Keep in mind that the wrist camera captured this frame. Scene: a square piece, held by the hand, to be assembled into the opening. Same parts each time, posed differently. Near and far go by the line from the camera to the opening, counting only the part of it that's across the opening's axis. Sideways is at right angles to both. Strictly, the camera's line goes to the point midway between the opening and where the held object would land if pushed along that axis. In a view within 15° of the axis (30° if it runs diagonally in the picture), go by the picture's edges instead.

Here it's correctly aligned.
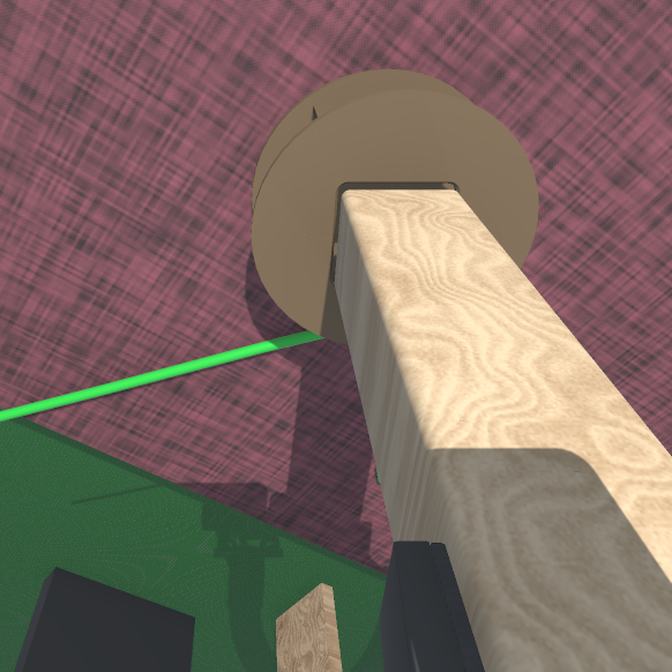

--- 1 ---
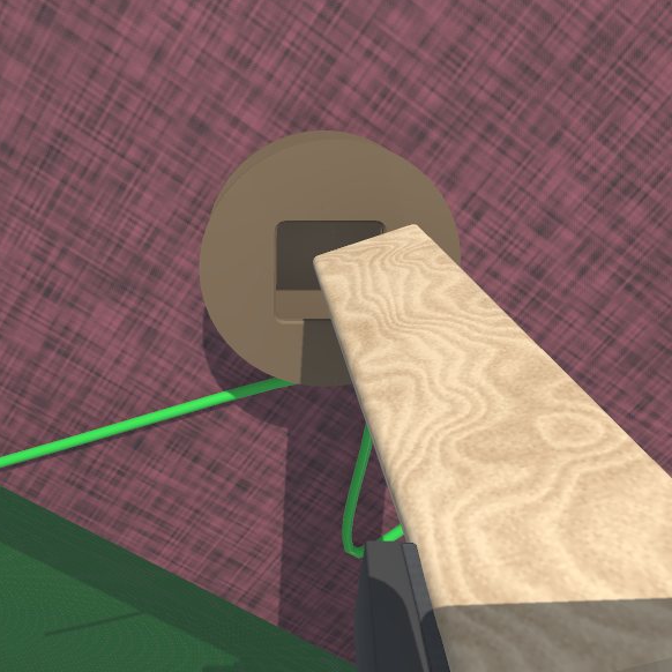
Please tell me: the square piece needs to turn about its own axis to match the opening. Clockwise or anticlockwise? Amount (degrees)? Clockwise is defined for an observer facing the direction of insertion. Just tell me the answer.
Clockwise, 19 degrees
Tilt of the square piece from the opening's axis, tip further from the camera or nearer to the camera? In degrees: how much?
Nearer, 3 degrees
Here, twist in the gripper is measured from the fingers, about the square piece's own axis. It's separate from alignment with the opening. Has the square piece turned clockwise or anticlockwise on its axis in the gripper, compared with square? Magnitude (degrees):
Anticlockwise, 19 degrees
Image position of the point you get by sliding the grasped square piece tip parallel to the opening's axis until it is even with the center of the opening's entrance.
(370, 275)
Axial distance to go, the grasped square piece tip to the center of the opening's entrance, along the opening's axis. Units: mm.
12.9 mm

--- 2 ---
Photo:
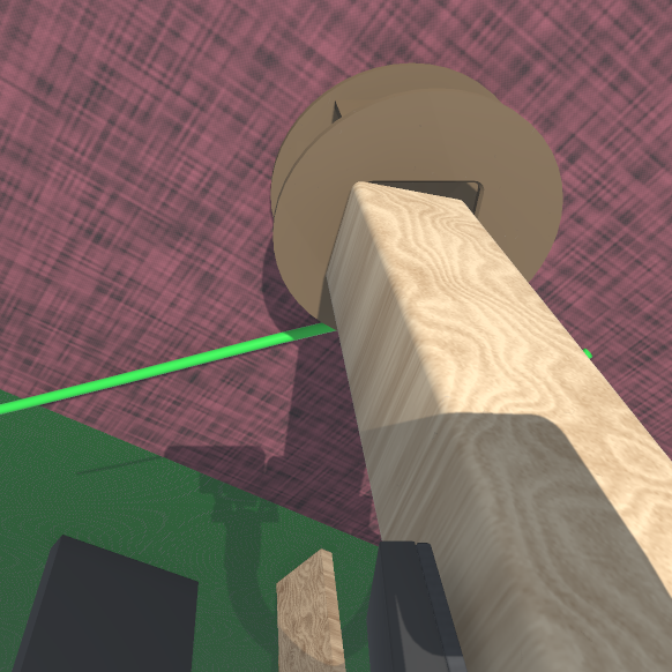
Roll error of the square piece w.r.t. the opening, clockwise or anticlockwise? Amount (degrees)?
Clockwise, 11 degrees
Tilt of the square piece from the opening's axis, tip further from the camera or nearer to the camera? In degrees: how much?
Further, 3 degrees
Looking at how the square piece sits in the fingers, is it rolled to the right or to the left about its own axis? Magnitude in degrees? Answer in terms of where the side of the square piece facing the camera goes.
Right, 11 degrees
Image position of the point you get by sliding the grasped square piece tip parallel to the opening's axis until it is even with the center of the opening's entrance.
(391, 237)
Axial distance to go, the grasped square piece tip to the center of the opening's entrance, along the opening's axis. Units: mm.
2.3 mm

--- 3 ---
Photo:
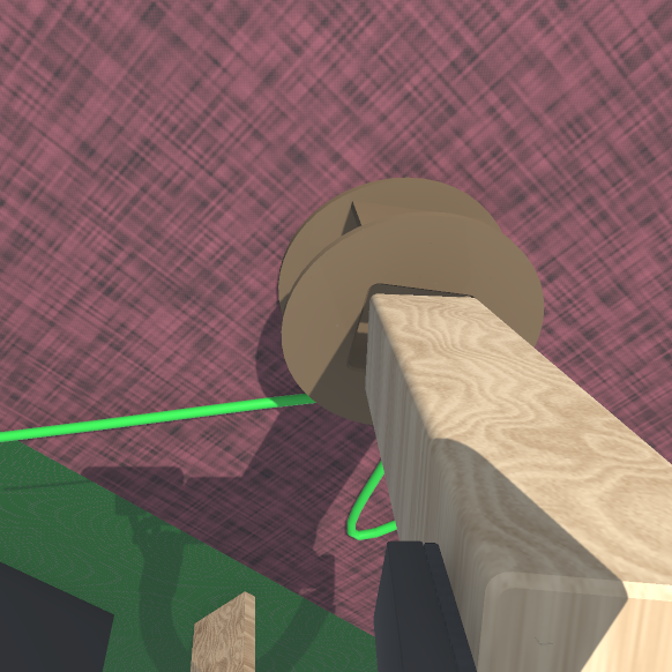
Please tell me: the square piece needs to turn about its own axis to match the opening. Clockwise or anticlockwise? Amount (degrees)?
Clockwise, 9 degrees
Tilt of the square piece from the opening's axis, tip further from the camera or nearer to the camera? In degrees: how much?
Further, 20 degrees
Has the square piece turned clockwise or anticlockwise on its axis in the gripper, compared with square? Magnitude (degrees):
Clockwise, 1 degree
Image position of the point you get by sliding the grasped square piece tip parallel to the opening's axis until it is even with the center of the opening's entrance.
(414, 331)
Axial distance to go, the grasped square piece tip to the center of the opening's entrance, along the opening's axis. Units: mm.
9.1 mm

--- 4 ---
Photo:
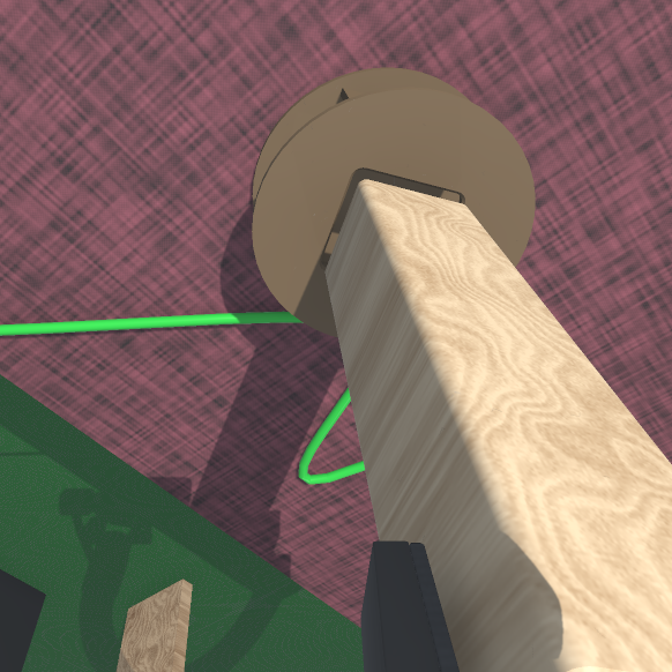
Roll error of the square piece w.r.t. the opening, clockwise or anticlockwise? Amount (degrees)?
0 degrees
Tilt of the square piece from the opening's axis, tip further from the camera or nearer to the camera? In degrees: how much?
0 degrees
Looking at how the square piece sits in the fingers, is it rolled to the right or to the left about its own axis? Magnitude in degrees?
Right, 15 degrees
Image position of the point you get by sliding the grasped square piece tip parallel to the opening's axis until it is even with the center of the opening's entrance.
(390, 233)
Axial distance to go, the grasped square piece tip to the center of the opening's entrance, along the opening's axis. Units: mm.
5.8 mm

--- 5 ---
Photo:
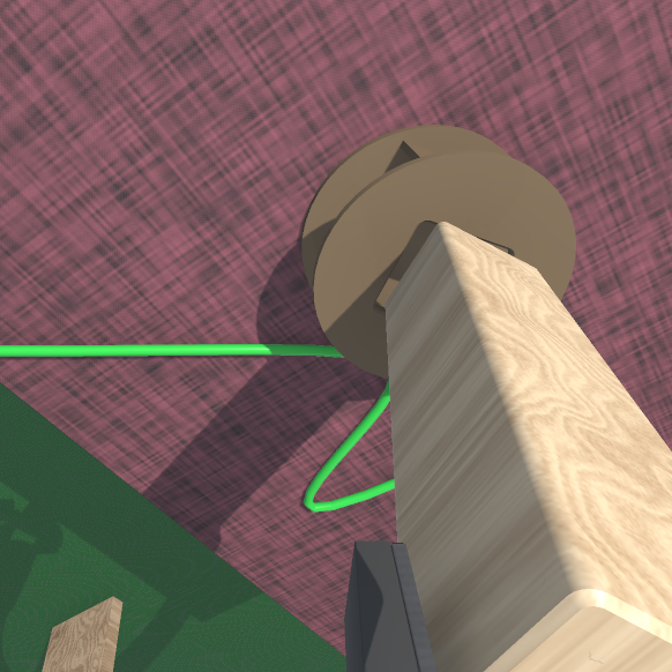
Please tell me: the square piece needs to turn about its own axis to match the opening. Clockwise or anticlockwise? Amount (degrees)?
Anticlockwise, 4 degrees
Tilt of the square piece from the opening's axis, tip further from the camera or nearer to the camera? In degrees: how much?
Further, 15 degrees
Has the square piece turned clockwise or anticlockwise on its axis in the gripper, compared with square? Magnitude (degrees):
Clockwise, 25 degrees
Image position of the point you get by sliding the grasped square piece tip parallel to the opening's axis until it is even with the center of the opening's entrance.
(446, 273)
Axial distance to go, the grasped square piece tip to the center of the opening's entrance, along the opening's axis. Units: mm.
11.8 mm

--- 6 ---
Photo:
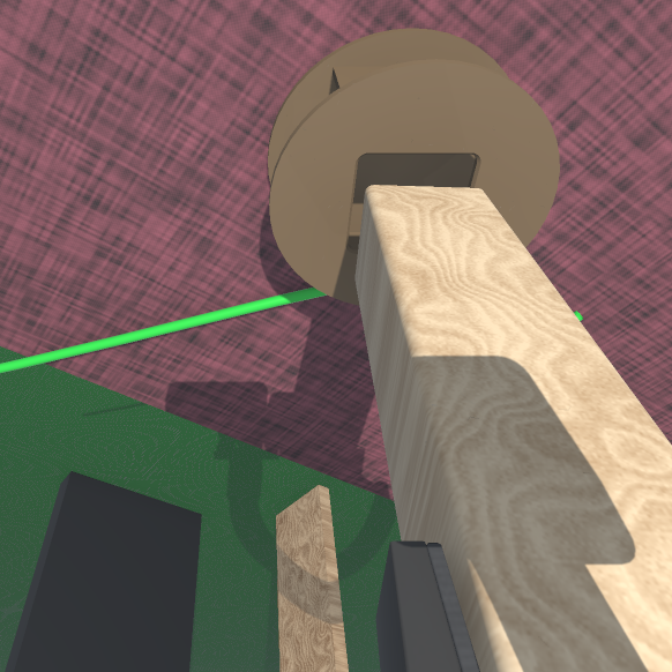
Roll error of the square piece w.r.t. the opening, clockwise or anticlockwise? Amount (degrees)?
0 degrees
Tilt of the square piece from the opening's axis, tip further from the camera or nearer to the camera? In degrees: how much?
Further, 9 degrees
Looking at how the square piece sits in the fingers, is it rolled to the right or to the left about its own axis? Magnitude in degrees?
Right, 1 degree
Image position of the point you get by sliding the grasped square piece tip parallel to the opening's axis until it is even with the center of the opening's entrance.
(410, 222)
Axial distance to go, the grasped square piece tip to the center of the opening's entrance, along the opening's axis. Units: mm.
9.6 mm
